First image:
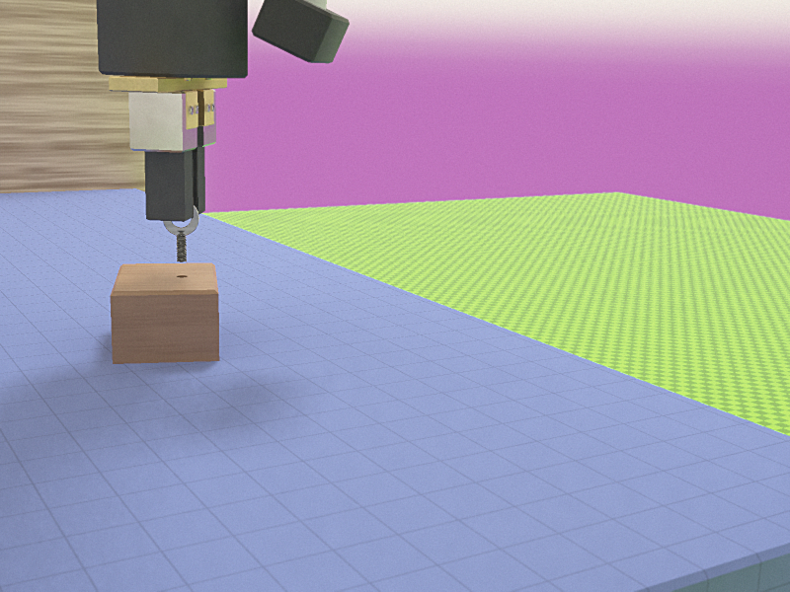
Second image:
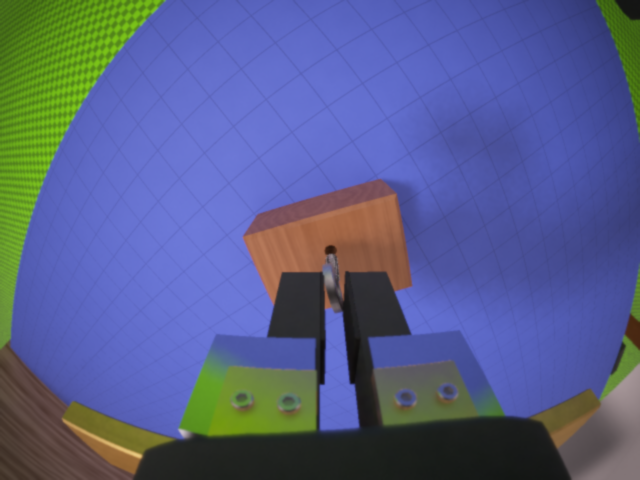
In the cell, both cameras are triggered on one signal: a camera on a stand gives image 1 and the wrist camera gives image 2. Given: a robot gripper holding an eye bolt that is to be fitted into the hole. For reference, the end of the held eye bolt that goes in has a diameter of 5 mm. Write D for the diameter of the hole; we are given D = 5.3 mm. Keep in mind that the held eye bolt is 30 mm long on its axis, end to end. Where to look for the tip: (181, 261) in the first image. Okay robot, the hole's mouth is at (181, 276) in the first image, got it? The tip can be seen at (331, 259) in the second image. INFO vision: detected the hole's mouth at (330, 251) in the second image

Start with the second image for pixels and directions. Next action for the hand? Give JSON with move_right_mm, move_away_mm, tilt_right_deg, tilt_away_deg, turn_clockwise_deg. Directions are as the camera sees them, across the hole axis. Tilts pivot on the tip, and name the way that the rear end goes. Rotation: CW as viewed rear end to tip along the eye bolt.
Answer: {"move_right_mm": 0.0, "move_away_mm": 0.0, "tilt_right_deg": 0, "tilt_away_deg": 0, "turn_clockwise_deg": 0}
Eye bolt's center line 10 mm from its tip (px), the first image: (181, 241)
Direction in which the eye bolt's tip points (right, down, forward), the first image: [-0.03, 0.98, 0.22]
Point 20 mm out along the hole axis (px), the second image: (332, 275)
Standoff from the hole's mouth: 7.4 mm
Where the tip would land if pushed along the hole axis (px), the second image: (330, 251)
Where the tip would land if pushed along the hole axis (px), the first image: (181, 276)

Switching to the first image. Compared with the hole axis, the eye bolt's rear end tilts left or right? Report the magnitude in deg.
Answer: 0°

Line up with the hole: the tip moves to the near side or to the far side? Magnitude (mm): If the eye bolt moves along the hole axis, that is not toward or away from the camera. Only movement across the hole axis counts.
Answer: 0.0 mm
